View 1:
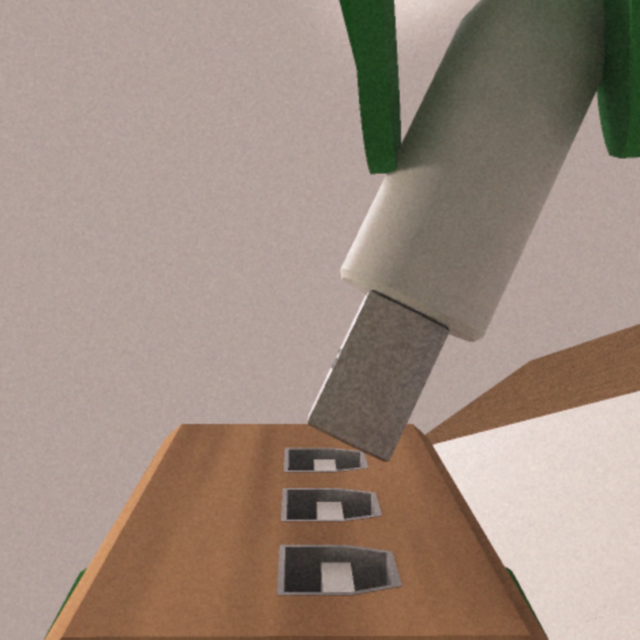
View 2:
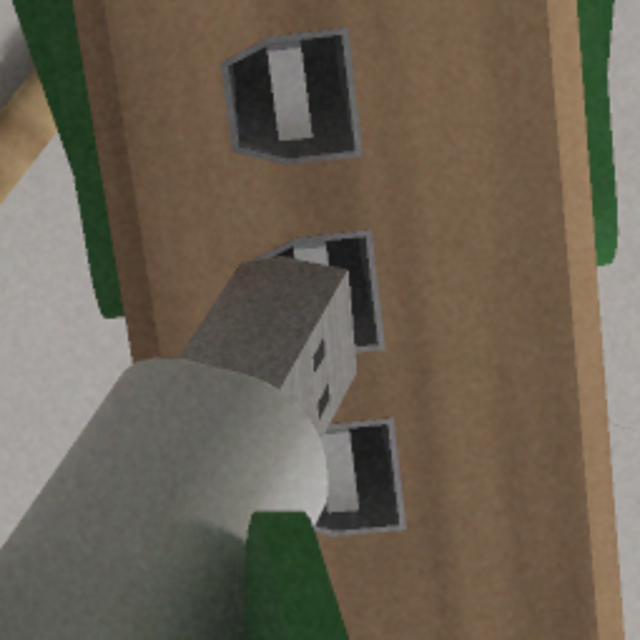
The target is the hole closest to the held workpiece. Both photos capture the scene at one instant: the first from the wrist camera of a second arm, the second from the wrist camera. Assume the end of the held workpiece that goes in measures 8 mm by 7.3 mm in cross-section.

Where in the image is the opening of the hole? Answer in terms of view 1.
(330, 504)
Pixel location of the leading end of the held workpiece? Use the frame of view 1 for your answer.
(346, 440)
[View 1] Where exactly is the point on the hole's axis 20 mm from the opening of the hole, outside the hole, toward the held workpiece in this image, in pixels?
(330, 273)
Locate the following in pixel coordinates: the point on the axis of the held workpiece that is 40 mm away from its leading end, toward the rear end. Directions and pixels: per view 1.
(542, 23)
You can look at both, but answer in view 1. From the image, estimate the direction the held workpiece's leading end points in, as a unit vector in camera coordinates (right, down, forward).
[-0.44, 0.89, -0.11]
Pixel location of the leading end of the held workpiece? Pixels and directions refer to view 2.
(299, 307)
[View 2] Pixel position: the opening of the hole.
(316, 296)
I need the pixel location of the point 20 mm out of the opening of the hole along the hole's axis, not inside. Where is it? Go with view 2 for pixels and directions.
(342, 482)
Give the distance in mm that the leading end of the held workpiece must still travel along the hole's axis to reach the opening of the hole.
6.4 mm
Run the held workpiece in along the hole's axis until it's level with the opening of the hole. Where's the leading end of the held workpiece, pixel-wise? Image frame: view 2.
(293, 257)
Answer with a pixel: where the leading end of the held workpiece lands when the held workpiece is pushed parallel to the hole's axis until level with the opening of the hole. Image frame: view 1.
(345, 516)
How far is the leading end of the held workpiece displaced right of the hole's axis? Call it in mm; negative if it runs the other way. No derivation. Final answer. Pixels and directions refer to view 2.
-1.2
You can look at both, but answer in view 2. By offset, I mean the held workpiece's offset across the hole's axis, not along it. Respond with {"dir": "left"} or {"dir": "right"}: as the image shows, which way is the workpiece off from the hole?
{"dir": "left"}
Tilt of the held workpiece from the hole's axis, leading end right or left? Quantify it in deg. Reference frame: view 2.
right, 26.0 degrees
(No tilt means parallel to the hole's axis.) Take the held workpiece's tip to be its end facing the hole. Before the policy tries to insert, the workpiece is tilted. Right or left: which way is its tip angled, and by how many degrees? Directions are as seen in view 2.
Right, 26.0 degrees
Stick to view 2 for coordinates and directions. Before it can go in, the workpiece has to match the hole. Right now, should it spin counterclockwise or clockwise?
counterclockwise
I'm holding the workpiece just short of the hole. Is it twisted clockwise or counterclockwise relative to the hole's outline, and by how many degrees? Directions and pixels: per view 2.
Clockwise, 3.3 degrees.
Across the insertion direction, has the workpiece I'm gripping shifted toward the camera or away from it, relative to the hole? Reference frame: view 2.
It has shifted toward the camera.
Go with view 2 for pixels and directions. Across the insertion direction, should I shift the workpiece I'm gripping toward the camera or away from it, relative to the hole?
I should shift it away from the camera.
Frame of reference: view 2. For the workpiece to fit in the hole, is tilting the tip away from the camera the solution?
Yes
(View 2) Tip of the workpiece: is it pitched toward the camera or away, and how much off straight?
Toward, 7.4°
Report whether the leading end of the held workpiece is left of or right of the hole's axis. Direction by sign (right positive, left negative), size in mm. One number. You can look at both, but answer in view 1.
1.3
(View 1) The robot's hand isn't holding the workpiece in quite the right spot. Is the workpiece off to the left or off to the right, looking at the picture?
It's off to the right.
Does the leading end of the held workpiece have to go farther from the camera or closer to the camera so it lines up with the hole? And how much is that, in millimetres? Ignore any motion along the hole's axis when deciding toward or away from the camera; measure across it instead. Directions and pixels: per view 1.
farther, 3.1 mm
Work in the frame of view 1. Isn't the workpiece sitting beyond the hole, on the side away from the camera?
No
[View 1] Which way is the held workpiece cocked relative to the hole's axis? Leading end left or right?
left
